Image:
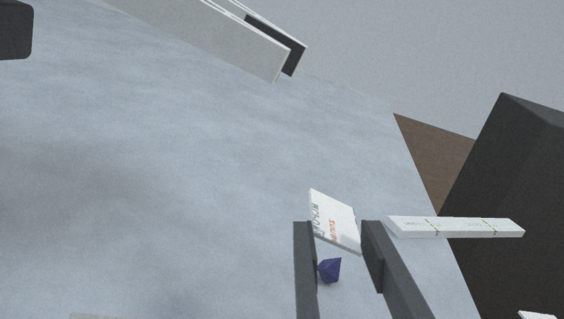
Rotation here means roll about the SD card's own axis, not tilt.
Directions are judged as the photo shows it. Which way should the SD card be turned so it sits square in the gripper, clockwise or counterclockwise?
Counterclockwise
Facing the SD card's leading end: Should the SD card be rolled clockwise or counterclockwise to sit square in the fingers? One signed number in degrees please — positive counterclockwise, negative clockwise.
-30
